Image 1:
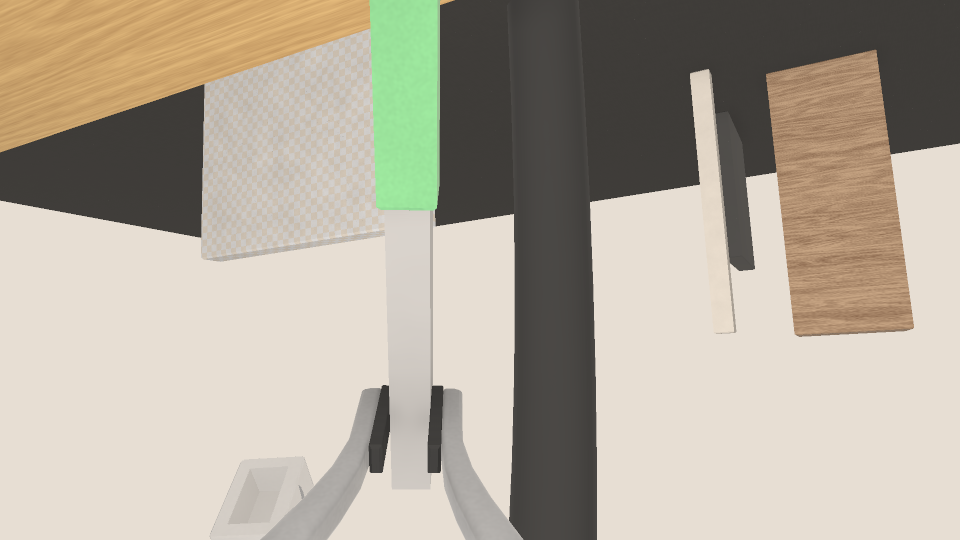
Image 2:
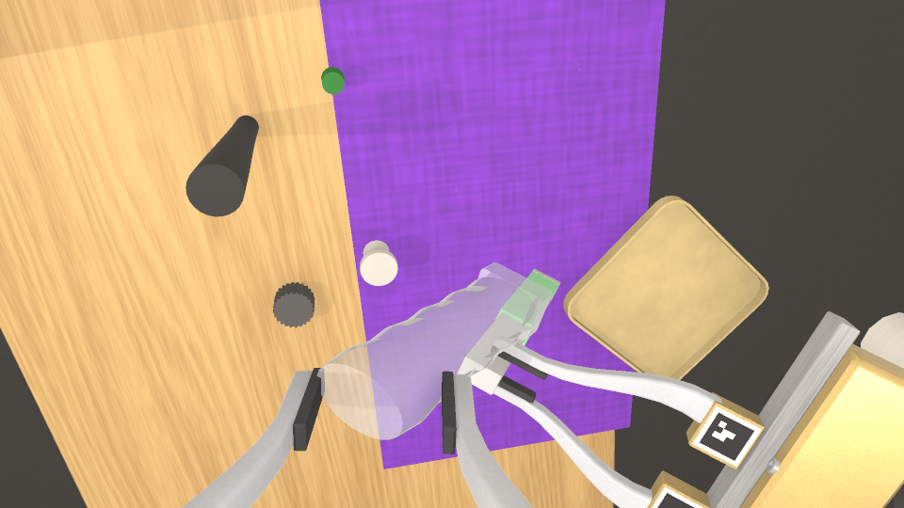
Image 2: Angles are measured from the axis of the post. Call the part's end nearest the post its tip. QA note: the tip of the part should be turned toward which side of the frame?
Left
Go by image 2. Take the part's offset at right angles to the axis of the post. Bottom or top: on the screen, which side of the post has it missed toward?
top
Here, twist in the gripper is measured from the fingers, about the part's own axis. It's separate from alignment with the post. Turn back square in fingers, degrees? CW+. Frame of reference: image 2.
-17°
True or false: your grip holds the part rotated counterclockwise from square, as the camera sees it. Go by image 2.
False
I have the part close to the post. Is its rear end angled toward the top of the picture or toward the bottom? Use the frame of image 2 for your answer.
Bottom
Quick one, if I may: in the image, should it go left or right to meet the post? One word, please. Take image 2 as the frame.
left
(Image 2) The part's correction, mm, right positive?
-12.9 mm
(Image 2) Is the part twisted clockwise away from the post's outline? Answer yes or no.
No
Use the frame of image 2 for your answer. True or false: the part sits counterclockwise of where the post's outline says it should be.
True.
